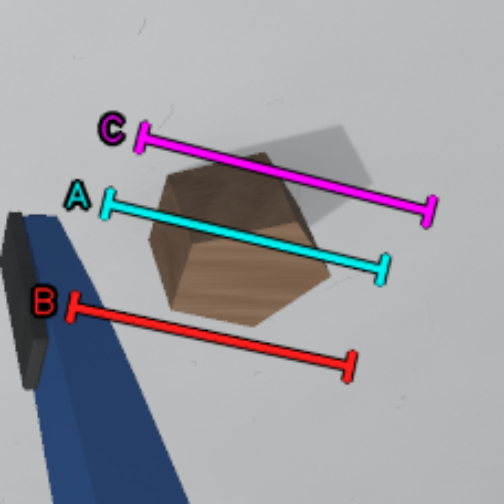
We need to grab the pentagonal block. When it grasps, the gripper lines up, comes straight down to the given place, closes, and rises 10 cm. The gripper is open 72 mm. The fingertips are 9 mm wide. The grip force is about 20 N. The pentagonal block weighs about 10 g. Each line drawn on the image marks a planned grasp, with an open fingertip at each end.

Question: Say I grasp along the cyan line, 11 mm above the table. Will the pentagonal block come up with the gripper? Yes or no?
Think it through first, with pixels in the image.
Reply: Open fingertips: (107, 203) and (382, 269)
Way in: clear.
The fingers overlap it by 10 mm from their tips.
Width at the pads: 34 mm
Once gripped, the pads press on it head-on.
Weight: about 10 g
Center of mass: (234, 241), 3 mm horizontally from the middle of where it's gripped
The pads can hold that.
Answer: Yes
